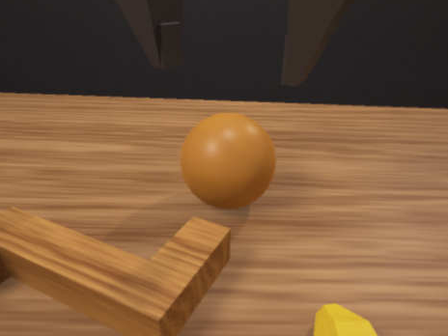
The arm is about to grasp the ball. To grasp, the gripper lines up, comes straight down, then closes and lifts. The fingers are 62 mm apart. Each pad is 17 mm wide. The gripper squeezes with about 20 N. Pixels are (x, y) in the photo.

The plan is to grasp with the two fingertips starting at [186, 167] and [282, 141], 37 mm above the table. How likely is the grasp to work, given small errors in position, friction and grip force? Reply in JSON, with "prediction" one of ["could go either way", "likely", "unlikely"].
{"prediction": "could go either way"}
